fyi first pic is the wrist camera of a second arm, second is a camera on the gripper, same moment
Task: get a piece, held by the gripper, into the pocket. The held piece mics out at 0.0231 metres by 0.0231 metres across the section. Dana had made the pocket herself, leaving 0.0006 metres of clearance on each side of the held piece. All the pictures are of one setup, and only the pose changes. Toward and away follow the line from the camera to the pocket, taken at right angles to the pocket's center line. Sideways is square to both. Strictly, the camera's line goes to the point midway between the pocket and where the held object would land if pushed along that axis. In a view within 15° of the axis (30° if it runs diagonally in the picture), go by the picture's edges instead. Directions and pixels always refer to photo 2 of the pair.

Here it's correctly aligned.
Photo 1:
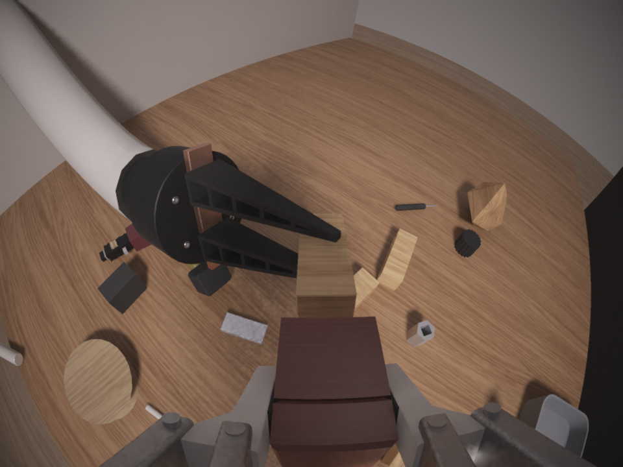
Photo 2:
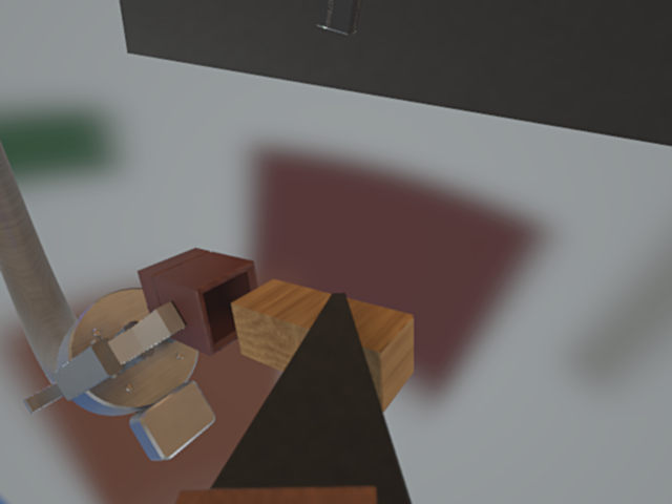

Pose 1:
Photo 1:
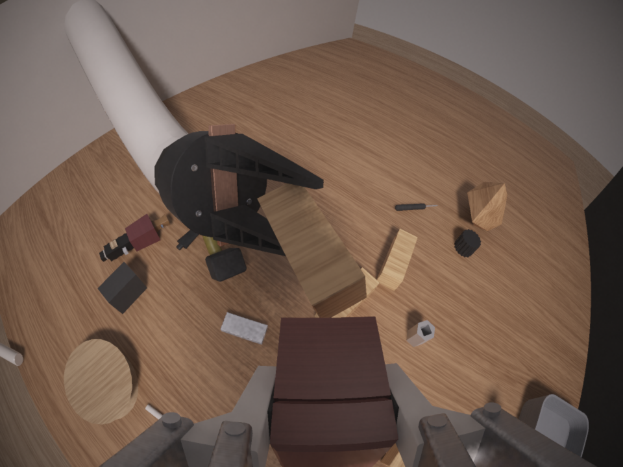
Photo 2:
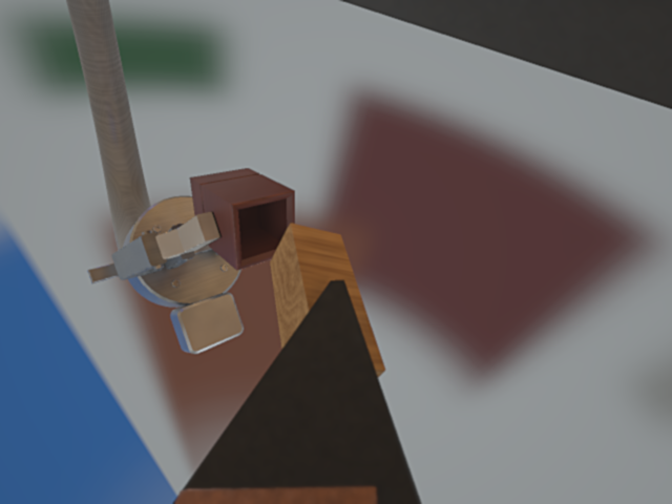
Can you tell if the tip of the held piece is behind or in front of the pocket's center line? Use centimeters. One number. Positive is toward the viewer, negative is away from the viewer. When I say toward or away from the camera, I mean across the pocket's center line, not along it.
-0.7

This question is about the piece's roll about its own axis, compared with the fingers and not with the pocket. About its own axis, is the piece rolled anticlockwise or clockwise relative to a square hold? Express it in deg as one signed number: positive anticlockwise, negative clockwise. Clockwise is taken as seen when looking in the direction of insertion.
-27

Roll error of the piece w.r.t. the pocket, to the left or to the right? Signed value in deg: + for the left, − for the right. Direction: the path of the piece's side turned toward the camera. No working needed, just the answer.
-17

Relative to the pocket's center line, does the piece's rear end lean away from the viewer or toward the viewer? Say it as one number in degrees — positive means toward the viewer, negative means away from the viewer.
9
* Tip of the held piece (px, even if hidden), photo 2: (304, 247)
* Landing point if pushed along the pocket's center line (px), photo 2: (280, 232)
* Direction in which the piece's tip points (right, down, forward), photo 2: [-0.21, -0.69, 0.69]

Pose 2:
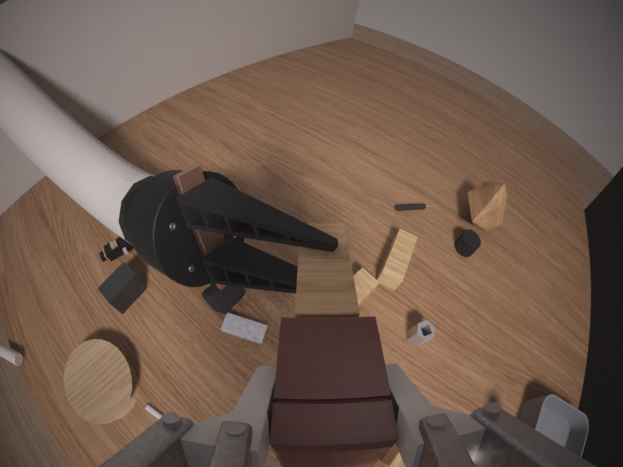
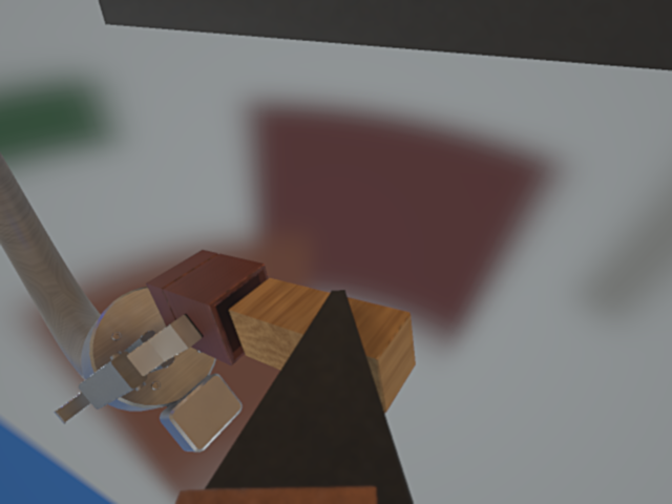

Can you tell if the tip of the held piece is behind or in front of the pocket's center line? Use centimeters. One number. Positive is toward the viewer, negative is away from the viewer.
0.0

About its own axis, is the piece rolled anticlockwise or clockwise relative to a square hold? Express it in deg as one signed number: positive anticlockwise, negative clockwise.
8

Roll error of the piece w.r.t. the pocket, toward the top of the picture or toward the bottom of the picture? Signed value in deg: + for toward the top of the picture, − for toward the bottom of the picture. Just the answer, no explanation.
0

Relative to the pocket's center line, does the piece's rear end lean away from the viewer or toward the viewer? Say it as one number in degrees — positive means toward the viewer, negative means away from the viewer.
0
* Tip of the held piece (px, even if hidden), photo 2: (257, 315)
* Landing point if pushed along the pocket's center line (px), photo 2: (248, 312)
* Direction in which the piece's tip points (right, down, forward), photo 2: [-0.82, -0.14, 0.56]
